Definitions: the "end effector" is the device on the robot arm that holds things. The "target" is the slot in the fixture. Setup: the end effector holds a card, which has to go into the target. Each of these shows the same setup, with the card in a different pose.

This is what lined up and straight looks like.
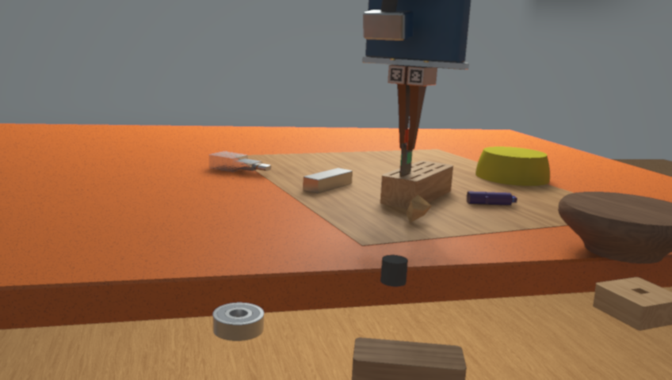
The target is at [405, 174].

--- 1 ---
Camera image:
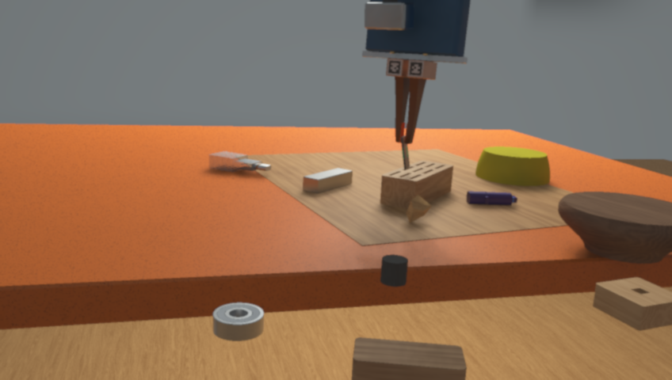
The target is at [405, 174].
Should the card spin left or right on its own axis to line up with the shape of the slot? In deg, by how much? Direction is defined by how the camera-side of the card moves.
left, 14.9°
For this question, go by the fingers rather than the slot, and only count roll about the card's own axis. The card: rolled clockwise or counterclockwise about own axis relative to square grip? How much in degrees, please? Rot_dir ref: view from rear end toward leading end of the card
counterclockwise, 14.9°
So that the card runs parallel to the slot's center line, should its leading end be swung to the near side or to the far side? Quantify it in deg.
far side, 4.6°
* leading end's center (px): [407, 168]

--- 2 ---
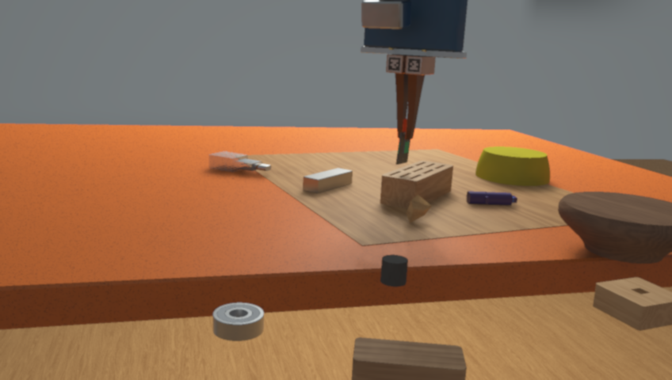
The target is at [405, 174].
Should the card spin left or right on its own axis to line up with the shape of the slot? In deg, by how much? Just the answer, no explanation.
0.0°
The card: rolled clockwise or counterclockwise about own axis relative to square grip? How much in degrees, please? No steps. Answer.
counterclockwise, 0.1°
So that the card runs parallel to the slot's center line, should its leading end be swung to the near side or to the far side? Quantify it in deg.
far side, 1.5°
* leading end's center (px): [401, 163]

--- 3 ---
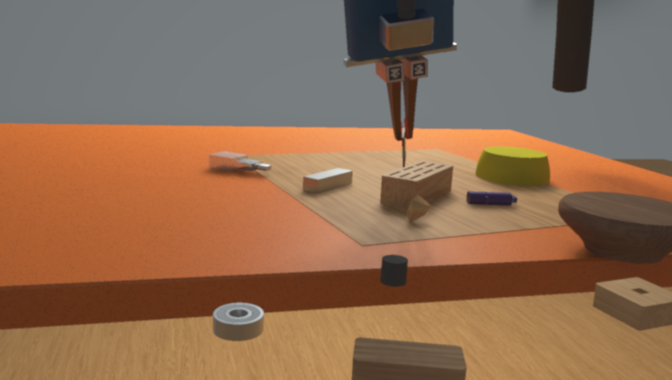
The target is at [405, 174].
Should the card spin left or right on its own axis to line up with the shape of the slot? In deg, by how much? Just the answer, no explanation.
left, 21.5°
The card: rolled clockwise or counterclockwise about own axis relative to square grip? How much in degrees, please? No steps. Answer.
clockwise, 23.2°
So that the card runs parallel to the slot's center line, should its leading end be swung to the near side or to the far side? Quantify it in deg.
near side, 14.9°
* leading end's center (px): [404, 162]

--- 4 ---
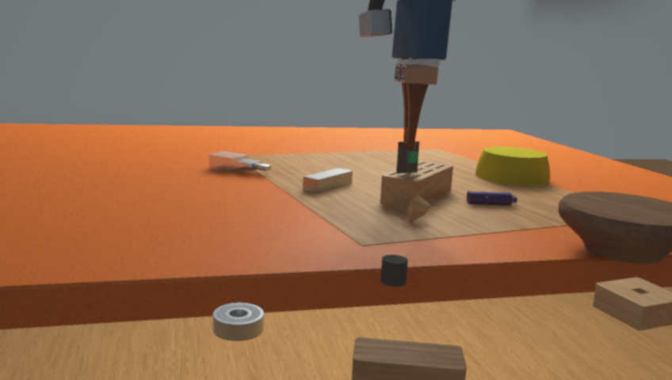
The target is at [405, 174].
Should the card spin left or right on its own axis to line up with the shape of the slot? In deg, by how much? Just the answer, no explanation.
right, 34.0°
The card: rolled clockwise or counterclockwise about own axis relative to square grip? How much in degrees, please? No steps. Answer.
counterclockwise, 15.8°
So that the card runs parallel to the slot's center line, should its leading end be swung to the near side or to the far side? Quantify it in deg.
far side, 1.0°
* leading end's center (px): [406, 173]

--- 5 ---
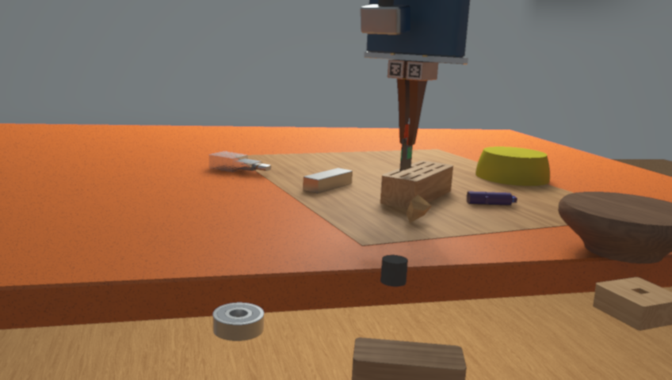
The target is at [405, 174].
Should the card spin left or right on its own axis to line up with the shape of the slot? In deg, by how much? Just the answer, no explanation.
0.0°
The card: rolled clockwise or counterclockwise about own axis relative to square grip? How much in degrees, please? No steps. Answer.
counterclockwise, 4.4°
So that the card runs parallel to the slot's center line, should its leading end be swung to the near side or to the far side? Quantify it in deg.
near side, 0.1°
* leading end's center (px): [405, 169]

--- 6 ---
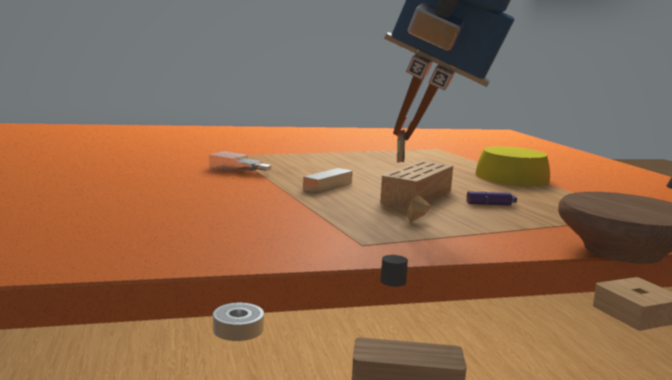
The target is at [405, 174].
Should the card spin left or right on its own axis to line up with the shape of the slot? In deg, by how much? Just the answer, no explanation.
left, 38.4°
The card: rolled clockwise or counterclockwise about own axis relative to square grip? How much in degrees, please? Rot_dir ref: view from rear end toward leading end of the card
counterclockwise, 17.4°
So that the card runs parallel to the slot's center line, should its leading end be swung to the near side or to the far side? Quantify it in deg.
far side, 12.3°
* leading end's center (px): [400, 162]

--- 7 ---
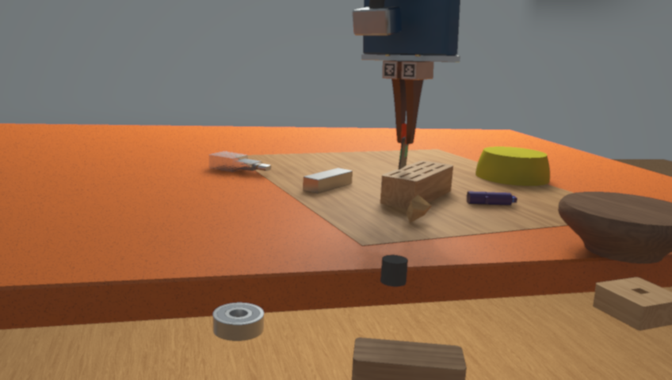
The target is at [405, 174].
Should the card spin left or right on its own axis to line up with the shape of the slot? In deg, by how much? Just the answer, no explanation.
left, 8.8°
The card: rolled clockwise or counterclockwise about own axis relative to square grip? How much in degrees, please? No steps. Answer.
counterclockwise, 16.8°
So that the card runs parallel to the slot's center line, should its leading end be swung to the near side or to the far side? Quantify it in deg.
near side, 1.0°
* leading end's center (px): [402, 167]
